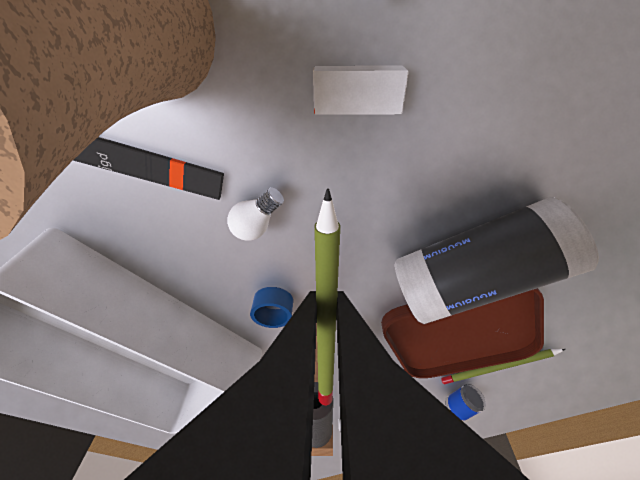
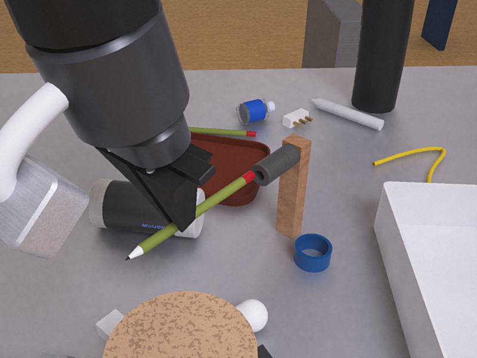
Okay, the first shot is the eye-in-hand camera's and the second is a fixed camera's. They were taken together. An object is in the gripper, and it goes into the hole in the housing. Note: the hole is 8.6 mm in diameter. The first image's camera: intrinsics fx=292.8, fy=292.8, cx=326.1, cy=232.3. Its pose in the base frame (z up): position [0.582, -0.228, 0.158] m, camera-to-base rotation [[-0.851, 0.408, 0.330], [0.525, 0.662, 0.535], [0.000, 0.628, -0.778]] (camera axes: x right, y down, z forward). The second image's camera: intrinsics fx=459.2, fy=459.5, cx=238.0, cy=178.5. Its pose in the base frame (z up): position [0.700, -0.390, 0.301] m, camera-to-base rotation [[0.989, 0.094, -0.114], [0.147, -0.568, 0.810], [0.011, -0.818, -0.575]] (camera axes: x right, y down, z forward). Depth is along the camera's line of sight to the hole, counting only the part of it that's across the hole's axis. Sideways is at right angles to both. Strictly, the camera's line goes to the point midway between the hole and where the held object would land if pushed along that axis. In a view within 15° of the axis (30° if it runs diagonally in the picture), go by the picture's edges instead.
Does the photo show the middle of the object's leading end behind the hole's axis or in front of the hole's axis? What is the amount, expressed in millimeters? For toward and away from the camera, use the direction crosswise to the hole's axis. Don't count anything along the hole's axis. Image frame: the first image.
In front, 0.4 mm
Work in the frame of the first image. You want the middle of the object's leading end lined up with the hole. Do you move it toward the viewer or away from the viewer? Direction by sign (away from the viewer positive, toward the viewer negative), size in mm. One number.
0.4
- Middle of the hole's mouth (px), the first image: (315, 400)
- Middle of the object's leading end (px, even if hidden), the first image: (325, 398)
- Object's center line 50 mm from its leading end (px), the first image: (326, 348)
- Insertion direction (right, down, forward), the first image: [0.00, 0.78, 0.63]
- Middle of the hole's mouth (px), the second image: (259, 175)
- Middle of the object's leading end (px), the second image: (252, 174)
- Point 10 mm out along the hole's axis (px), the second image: (251, 181)
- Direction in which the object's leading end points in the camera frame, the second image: [0.65, -0.43, 0.63]
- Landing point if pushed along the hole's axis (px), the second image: (254, 172)
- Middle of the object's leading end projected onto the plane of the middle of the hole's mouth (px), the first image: (325, 400)
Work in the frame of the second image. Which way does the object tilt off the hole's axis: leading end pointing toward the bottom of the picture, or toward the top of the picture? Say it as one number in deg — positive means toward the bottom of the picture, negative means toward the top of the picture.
0
